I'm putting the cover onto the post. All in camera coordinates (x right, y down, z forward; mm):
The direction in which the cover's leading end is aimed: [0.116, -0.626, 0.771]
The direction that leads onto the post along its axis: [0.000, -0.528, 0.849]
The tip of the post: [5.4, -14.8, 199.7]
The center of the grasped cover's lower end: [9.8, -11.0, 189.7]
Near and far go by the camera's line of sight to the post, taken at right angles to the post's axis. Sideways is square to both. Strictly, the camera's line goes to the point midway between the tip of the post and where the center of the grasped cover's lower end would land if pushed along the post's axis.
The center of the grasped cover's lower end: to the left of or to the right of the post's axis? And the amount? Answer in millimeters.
right, 5 mm

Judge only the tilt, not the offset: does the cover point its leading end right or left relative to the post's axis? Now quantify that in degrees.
right, 7°

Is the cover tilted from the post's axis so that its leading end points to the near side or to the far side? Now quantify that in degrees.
near side, 7°

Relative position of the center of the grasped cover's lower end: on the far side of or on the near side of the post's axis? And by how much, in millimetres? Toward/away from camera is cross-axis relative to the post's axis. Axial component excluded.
near side, 2 mm
